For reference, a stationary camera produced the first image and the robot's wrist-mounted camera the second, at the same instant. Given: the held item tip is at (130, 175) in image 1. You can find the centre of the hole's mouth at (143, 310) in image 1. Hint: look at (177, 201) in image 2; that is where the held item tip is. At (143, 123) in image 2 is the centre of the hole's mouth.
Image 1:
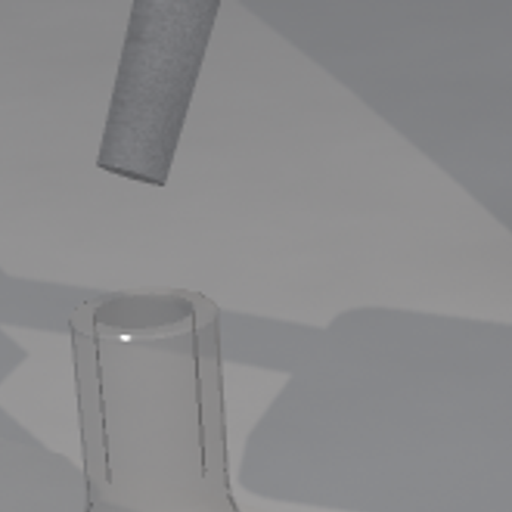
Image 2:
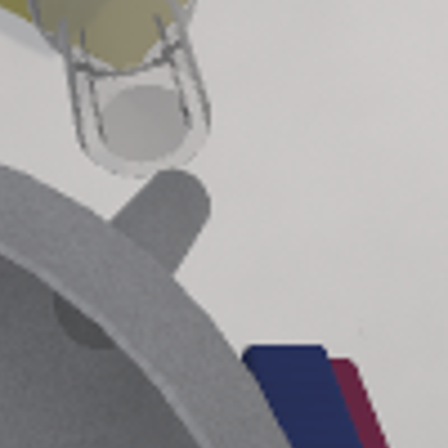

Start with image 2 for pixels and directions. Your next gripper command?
Tilt the held item's rear end 22° to the right and 20° away from the viewer, pivoting on its tip. Move the held item 1.7 mm to the left. Then push it straight in.
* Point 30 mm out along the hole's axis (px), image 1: (122, 45)
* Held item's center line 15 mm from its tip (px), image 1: (166, 40)
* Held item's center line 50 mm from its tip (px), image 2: (13, 411)
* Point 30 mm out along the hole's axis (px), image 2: (181, 282)
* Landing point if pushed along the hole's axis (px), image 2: (157, 121)
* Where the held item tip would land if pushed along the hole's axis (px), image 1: (142, 316)

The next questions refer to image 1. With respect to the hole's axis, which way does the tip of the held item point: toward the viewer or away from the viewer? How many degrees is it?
Toward, 22°

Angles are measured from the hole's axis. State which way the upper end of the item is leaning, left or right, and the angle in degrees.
Right, 20 degrees

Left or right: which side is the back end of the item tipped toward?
Right
